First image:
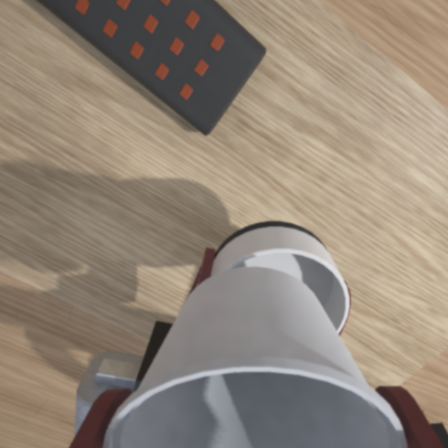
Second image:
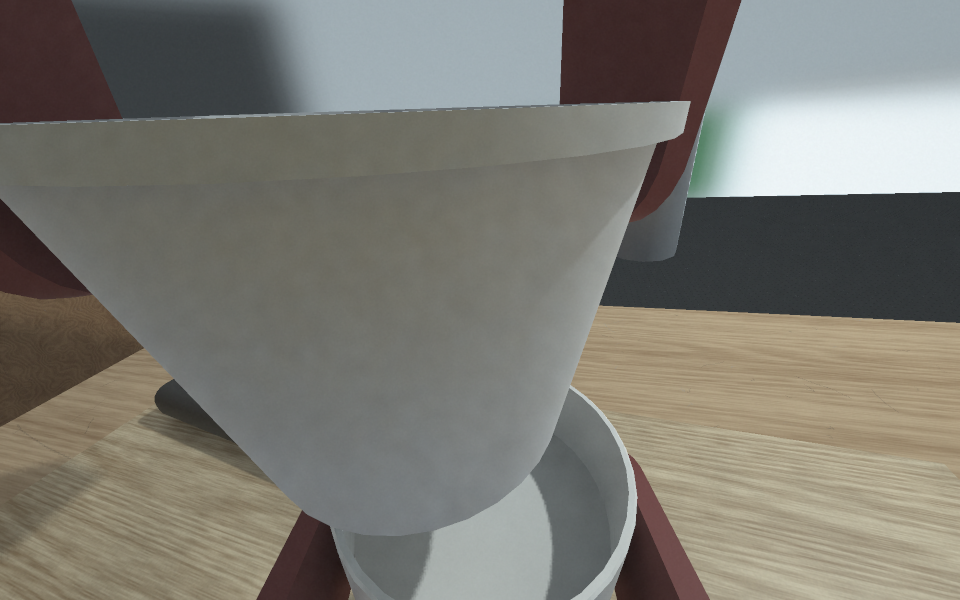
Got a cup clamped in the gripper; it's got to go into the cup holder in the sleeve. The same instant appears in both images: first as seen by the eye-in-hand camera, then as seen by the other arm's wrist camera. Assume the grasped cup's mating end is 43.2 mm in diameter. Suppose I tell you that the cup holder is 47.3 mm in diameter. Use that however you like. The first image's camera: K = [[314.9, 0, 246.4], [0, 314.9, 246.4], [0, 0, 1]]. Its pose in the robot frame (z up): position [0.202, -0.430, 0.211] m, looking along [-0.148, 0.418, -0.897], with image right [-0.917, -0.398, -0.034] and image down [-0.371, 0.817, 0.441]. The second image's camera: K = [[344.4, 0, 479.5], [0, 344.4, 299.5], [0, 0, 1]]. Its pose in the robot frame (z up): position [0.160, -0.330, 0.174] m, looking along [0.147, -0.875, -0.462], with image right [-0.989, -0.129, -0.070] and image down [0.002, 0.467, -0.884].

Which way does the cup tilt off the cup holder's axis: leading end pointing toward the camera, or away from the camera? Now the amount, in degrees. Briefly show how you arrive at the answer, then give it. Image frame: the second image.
If it were straight, the cup would be seen about 48° from end-on
It's seen about 47° from end-on
Its rear end leans 48 - 47 = 1° toward the camera, so its leading end points away from the camera
=> Away, 1°
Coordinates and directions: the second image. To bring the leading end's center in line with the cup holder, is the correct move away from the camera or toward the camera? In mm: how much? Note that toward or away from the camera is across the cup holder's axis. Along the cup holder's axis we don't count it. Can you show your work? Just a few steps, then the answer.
The second image: leading end at (420, 390), cup holder at (481, 447)
The first image: leading end at (252, 326), cup holder at (276, 313)
Let g be the gap along the axis, d the offset away from the second image's camera, and s the offset to the right in the second image
s ≈ -9.6 mm
In the second image it looks 8.5 mm out along the axis: 0.63 g + 0.77 d + 0.09 s = 8.5
In the first image it looks 2.9 mm out along the axis: 0.64 g - 0.72 d + 0.25 s = 2.9
Solving: g = 11.4 mm, d = 2.8 mm
=> Toward, 2.8 mm
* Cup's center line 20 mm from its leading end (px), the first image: (252, 383)
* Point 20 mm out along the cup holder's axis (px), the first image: (284, 358)
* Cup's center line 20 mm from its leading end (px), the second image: (403, 278)
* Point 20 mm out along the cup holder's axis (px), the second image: (481, 353)
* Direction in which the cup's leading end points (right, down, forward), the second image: [0.03, 0.87, 0.49]
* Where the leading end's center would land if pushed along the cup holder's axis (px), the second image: (425, 439)
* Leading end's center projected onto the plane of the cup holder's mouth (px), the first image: (250, 303)
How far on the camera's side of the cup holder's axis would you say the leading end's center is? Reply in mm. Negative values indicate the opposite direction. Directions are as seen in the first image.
5.4
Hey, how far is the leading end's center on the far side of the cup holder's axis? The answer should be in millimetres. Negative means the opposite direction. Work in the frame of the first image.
-5.4
